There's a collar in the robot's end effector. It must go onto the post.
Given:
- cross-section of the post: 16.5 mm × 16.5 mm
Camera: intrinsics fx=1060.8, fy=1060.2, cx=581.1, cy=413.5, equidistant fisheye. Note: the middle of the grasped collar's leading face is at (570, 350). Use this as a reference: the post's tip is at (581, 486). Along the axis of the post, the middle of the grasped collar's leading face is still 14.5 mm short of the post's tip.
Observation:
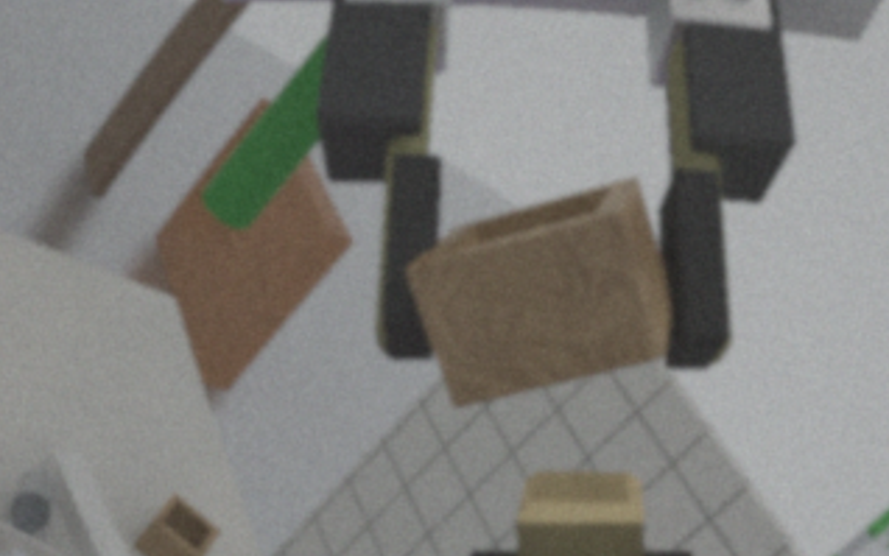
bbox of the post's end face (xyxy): [532, 471, 629, 502]
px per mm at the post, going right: 7.4
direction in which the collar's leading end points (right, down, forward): [0.28, 0.90, 0.32]
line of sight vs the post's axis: 70.5°
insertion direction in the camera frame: [0.00, 0.96, 0.27]
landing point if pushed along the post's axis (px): (570, 443)
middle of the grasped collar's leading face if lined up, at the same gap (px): (581, 381)
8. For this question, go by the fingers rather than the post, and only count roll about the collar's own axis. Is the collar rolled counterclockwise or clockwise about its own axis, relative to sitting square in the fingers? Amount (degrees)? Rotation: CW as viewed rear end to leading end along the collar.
13.7° clockwise
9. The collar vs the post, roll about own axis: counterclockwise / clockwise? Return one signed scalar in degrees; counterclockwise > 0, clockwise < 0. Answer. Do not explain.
-6.2
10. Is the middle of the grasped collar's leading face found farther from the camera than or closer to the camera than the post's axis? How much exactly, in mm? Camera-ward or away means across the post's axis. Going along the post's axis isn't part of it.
19.3 mm farther
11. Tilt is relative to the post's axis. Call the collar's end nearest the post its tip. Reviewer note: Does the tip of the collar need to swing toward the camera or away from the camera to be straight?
The tip needs to swing 3.7° toward the camera.
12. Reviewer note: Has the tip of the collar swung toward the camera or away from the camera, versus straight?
The tip has swung 3.7° away from the camera.
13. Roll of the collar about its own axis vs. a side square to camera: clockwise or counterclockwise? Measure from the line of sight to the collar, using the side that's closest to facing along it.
clockwise
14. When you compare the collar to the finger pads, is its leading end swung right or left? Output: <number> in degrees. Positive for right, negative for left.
+20.4
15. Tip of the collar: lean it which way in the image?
Left
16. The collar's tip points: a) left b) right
b
